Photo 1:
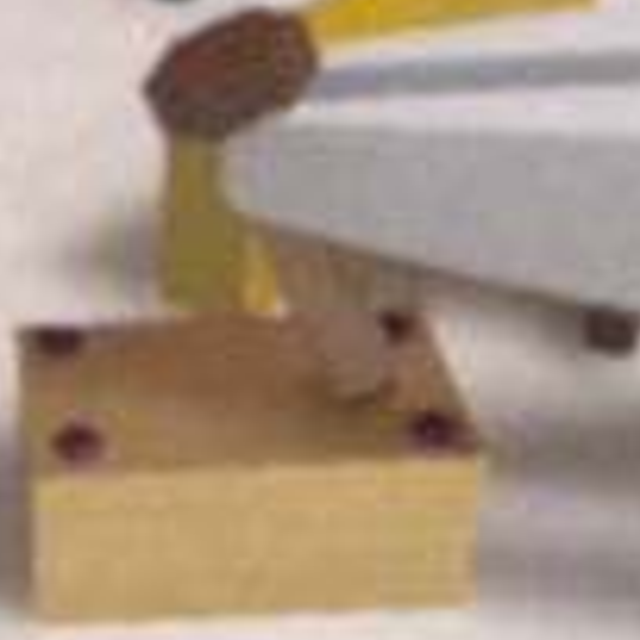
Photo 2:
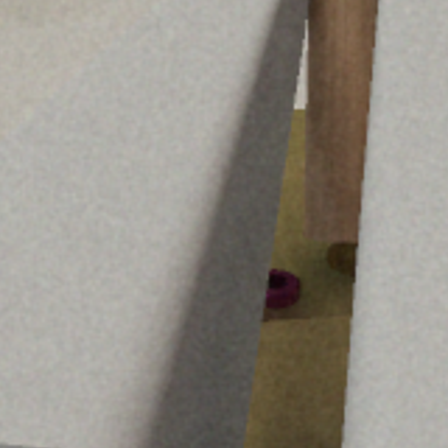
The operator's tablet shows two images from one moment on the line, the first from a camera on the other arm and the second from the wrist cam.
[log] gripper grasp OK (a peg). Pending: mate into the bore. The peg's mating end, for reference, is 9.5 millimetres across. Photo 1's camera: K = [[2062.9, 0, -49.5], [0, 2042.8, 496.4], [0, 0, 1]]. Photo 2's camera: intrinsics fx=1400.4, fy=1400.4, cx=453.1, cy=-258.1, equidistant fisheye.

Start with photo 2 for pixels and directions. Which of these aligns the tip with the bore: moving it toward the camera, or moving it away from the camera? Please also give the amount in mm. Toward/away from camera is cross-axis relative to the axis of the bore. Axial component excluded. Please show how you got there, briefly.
Photo 2: tip at (341, 237), bore at (366, 255)
Photo 1: tip at (359, 375), bore at (352, 381)
Let g be the gap along the axis, d the offset away from photo 2's camera, and s the offset to the right in photo 2
s ≈ -3.2 mm
In photo 2 it looks 2.3 mm out along the axis: 0.83 g + 0.55 d + 0.01 s = 2.3
In photo 1 it looks 0.7 mm across the axis (right is positive): -0.99 d - 0.12 s = 0.7
Solving: g = 3.0 mm, d = -0.3 mm
=> away, 0.3 mm

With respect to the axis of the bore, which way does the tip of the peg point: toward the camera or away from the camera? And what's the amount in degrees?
toward, 25°

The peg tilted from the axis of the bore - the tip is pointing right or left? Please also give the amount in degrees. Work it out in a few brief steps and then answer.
Tip at (341, 237)
20 mm back along its center line: (344, 79)
If it were straight, that would be at (340, 96)
The difference has a component of 3.8 px right
At about 8.22 px/mm, that's 3.8 / 8.22 = 0.5 mm
Its top leans asin(0.5 / 20) = 1° that way, so its tip points left
=> left, 1°
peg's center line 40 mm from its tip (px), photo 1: (241, 100)
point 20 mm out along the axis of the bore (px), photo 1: (368, 242)
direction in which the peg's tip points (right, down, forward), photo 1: [0.43, 0.76, 0.49]
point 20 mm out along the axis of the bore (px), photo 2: (367, 117)
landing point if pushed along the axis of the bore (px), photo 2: (341, 256)
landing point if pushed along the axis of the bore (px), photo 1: (356, 395)

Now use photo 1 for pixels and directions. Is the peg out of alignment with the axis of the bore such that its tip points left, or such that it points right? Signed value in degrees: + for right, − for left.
25

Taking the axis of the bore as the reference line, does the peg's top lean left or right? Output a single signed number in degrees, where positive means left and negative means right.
25
